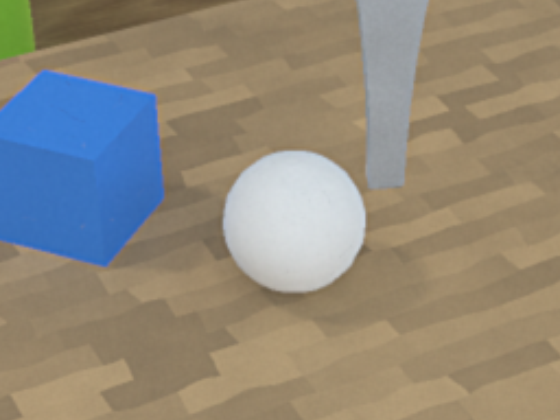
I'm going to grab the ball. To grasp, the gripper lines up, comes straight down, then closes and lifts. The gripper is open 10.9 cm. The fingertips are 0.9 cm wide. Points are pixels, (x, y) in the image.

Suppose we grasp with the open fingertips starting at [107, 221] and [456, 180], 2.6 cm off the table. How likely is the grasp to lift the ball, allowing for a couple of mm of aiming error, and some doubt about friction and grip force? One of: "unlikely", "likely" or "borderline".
likely
